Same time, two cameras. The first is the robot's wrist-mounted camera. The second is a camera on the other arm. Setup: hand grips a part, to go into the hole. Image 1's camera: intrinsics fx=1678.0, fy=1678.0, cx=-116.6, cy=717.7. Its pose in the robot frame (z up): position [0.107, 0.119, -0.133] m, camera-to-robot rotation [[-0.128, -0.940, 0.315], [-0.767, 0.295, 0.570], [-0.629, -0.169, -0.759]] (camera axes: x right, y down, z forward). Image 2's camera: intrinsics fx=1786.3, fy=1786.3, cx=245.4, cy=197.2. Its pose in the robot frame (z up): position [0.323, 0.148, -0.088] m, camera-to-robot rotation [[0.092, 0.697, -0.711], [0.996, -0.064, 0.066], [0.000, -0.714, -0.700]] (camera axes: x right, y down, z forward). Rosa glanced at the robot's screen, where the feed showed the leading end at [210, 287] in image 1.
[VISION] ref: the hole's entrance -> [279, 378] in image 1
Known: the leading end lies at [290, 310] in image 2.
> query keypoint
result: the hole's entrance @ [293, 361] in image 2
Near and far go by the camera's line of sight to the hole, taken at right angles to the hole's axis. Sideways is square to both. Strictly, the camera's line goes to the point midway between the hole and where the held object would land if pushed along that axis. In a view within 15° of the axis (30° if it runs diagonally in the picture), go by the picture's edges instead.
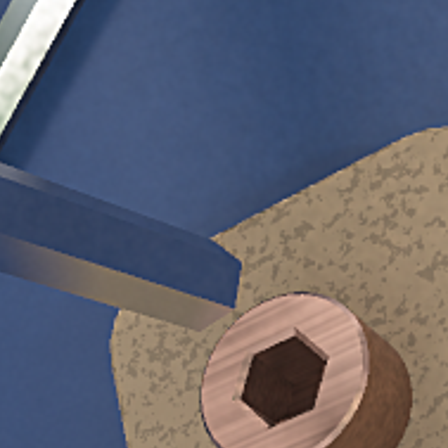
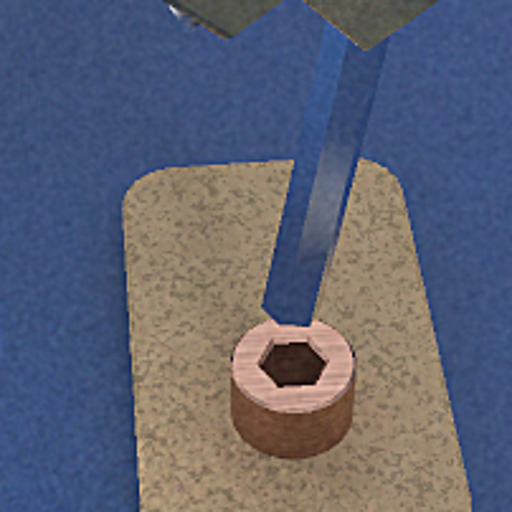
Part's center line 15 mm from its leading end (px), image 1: [89, 247]
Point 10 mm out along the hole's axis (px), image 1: [225, 339]
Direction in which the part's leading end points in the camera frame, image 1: [0.74, 0.03, 0.68]
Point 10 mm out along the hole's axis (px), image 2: [295, 308]
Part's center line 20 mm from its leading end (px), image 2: [321, 180]
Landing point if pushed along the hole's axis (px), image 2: [288, 381]
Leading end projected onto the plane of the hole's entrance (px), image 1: [282, 342]
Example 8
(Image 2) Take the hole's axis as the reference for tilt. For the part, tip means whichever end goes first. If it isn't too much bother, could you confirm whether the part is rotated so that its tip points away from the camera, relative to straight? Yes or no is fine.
No
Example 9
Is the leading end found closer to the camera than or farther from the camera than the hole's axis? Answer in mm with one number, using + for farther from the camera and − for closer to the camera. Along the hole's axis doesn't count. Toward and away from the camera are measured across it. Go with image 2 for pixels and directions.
-3.3
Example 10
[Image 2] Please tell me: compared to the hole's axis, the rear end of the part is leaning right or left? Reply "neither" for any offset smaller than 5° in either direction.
Right
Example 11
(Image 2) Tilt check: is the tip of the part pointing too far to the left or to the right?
left
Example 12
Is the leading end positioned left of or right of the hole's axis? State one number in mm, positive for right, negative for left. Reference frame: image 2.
-0.6
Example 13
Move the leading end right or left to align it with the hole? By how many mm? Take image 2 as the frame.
0.6 mm right
